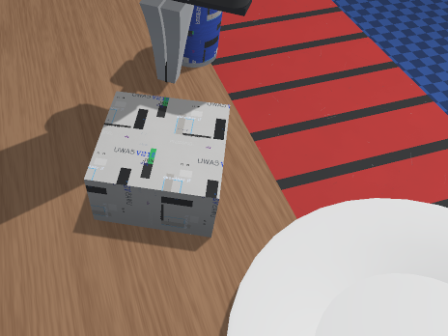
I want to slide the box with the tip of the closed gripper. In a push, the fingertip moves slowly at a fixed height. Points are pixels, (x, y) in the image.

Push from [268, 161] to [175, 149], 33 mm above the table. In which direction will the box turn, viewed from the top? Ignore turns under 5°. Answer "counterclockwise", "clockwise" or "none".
counterclockwise
